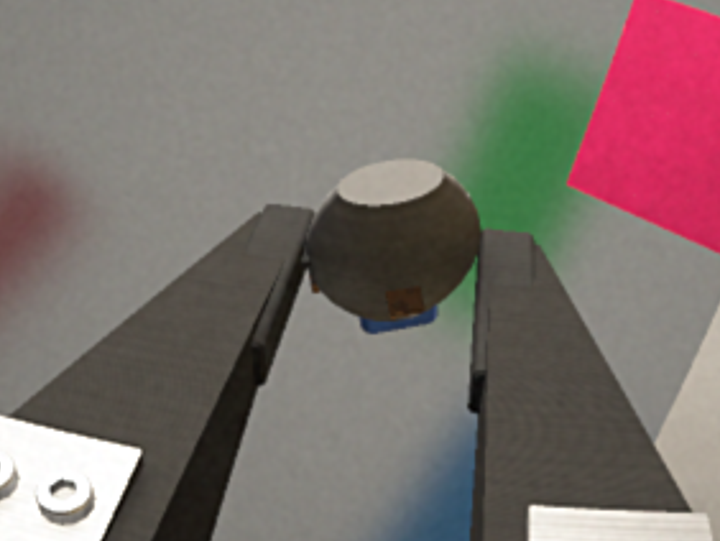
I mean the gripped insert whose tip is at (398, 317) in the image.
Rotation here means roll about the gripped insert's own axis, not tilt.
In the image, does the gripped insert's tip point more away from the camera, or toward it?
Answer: Away
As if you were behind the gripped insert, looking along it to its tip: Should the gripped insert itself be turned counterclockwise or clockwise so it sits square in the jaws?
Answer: Clockwise
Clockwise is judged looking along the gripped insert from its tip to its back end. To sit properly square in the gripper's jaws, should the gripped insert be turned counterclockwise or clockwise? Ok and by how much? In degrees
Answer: Counterclockwise, 18°
